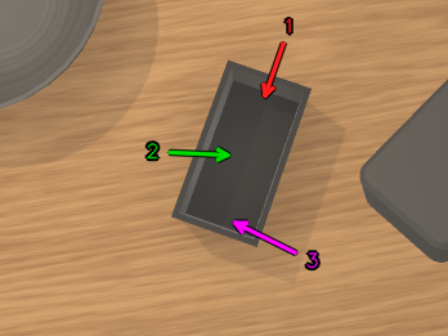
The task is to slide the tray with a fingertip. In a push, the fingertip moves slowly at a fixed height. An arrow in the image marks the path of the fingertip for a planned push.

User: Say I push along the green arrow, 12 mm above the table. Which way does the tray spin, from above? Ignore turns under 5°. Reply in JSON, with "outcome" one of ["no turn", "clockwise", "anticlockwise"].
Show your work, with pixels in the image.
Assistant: The push goes from (170, 152) to (228, 155).
In the image, it goes mostly right.
The center of mass is at (242, 155).
The push's line passes through the center of mass.
Pushing right, through the center of mass, slides it with almost no turn.
Answer: {"outcome": "no turn"}
